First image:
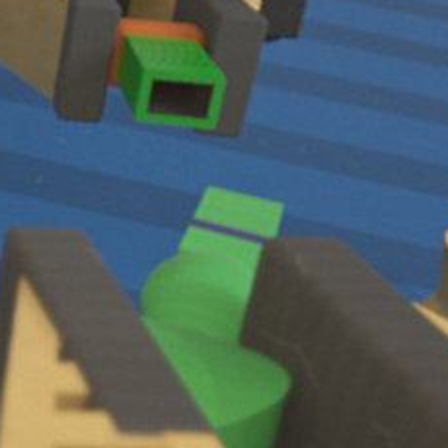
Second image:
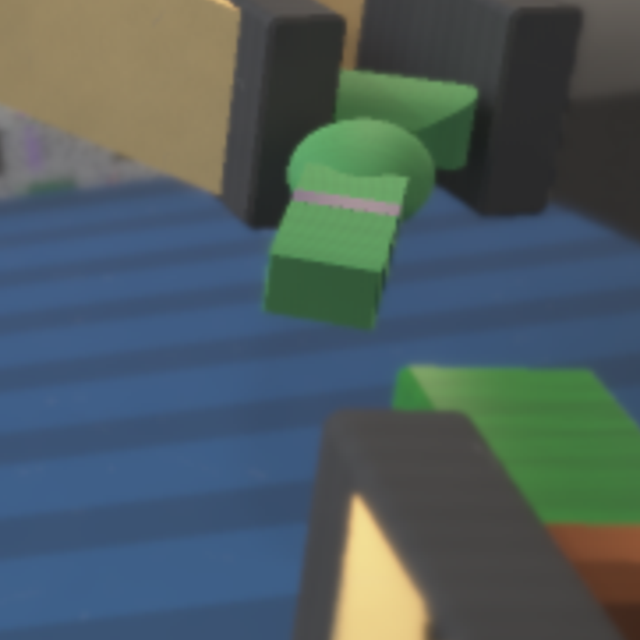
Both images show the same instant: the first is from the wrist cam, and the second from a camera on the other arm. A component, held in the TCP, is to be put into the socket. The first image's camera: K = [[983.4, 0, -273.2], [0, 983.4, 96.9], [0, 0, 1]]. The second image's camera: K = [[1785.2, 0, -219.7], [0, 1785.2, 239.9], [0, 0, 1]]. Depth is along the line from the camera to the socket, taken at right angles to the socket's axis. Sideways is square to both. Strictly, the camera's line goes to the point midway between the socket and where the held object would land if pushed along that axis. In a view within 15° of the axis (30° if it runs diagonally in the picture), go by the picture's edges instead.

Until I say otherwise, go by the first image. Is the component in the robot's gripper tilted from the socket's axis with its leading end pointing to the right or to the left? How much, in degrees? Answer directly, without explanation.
right, 22 deg
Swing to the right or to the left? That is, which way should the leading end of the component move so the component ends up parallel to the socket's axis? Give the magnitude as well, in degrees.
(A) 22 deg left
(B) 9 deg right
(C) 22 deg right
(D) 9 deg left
A
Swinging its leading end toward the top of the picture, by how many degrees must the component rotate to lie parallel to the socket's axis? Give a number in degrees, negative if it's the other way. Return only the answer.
+2
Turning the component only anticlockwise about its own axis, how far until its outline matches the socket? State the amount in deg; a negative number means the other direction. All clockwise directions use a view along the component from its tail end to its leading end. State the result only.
0
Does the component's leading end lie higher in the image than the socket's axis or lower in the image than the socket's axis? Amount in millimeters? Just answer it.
lower, 4.3 mm
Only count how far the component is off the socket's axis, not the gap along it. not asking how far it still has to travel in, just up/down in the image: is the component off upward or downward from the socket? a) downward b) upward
a
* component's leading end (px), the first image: (241, 213)
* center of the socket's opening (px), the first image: (179, 99)
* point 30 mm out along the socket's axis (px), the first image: (235, 184)
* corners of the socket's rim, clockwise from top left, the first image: (152, 78), (215, 84), (207, 119), (145, 113)
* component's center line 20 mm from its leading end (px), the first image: (216, 280)
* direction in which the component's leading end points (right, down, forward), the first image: [0.55, -0.26, 0.79]
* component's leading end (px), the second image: (320, 292)
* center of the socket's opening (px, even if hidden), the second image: (485, 430)
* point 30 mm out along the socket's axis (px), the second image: (348, 234)
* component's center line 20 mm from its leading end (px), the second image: (352, 198)
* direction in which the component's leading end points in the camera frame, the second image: [-0.39, 0.37, -0.84]
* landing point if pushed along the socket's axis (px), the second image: (443, 492)
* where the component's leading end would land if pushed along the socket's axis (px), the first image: (187, 126)
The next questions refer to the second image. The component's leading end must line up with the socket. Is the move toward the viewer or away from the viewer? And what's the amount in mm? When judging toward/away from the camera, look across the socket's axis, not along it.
toward, 2.3 mm
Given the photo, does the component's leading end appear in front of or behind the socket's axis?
behind
